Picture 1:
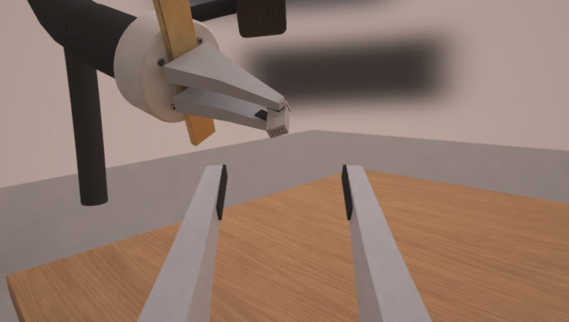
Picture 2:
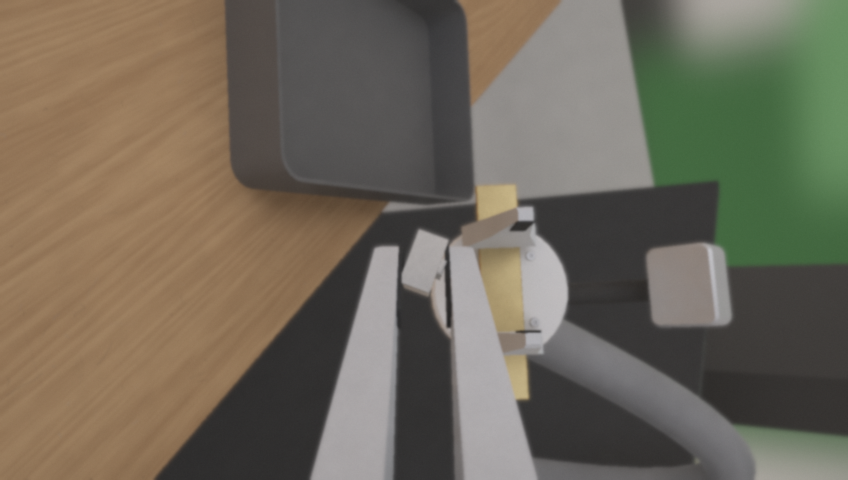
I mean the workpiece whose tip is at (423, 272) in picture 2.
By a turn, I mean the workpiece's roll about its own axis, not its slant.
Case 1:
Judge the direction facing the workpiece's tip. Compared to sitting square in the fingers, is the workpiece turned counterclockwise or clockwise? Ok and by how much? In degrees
20 deg counterclockwise

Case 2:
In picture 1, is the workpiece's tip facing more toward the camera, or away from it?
Toward
